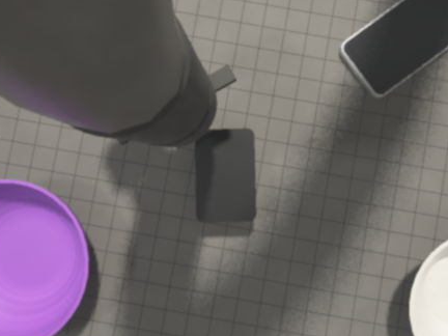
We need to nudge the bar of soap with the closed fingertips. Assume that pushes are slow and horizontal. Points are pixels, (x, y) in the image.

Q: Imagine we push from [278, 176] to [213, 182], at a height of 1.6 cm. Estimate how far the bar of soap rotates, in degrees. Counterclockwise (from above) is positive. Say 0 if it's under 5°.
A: -34
